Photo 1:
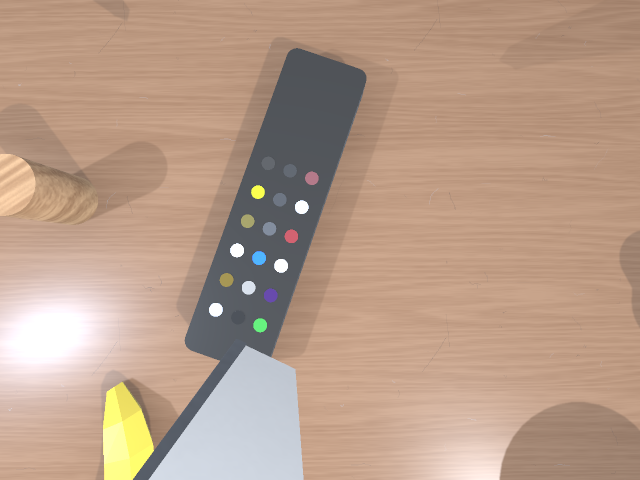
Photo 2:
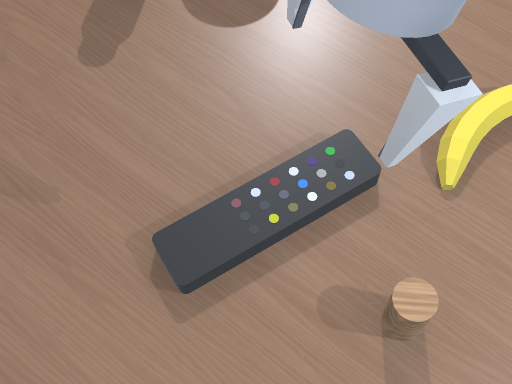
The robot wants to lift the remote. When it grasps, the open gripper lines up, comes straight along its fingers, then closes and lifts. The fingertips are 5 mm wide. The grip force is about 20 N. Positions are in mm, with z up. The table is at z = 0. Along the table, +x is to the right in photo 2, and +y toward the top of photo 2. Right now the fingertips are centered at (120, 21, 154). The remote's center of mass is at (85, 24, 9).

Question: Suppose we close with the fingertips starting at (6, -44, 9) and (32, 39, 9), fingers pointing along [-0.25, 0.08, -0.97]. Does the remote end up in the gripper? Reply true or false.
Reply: false
